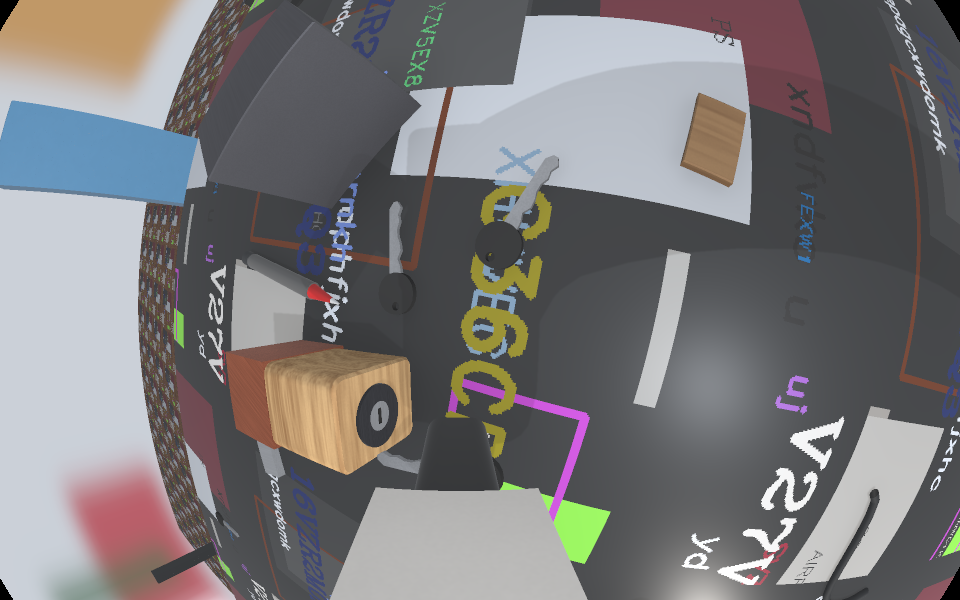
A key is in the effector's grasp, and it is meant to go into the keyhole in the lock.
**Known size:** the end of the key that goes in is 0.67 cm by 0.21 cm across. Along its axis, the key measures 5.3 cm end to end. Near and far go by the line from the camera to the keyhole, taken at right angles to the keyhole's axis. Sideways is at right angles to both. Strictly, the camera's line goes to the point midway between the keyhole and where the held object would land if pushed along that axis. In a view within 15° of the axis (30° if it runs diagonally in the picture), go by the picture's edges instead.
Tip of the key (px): (378, 456)
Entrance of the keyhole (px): (379, 415)
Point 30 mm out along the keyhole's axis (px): (445, 429)
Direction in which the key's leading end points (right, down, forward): [-0.93, 0.03, 0.37]
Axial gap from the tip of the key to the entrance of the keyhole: 0.2 mm
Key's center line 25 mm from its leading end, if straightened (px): (431, 470)
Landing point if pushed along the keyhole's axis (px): (378, 456)
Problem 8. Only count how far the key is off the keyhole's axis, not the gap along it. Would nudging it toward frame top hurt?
No
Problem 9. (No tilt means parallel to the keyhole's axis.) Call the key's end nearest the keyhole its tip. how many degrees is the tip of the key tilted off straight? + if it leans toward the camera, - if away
-2°
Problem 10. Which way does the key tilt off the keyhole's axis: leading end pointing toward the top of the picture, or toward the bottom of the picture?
Down
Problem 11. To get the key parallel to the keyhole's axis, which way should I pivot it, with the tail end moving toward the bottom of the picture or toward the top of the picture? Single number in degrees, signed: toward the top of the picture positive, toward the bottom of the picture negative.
-2
